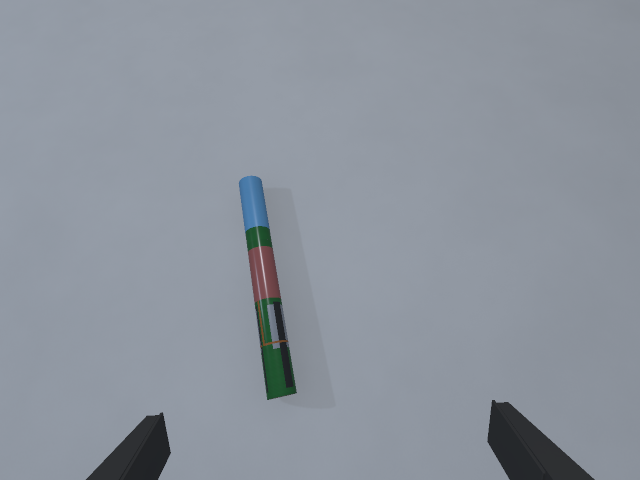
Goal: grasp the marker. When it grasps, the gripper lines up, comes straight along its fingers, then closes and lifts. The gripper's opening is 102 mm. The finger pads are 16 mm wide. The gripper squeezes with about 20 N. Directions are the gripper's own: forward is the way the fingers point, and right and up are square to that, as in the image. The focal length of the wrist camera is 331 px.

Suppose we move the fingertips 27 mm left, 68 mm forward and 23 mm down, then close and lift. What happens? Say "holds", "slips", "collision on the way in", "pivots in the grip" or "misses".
holds

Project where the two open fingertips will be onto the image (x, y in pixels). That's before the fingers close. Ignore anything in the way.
(179, 365) and (370, 358)

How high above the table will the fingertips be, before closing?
15 mm

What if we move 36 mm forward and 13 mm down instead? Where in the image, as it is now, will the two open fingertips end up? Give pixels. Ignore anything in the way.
(208, 387) and (444, 378)

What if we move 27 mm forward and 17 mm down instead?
(203, 412) and (451, 402)
